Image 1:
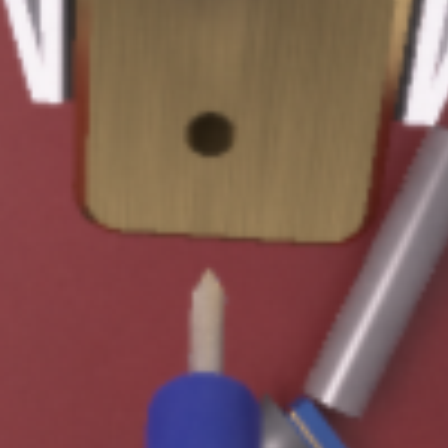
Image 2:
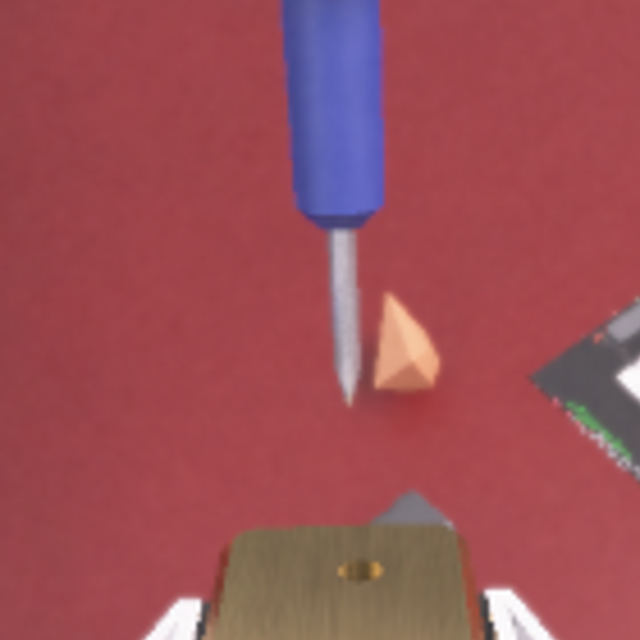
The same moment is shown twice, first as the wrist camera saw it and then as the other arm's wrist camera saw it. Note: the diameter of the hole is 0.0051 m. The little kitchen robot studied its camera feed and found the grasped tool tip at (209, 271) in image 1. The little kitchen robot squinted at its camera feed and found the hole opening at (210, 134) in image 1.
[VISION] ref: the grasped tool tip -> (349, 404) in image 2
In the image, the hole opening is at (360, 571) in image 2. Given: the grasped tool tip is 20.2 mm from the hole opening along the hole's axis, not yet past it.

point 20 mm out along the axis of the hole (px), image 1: (205, 243)
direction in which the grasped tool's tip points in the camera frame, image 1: [0.05, -0.60, 0.80]
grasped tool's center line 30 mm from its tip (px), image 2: (335, 112)
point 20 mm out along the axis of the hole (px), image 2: (353, 415)
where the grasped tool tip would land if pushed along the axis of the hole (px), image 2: (356, 559)
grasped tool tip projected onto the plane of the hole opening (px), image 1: (213, 160)

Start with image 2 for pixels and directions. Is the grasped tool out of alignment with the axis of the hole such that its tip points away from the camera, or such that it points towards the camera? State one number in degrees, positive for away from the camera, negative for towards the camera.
1

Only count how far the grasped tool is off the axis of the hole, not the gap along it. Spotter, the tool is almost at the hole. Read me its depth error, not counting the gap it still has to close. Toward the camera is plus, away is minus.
-2.9 mm

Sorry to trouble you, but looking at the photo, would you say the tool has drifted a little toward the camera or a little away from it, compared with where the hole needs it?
away
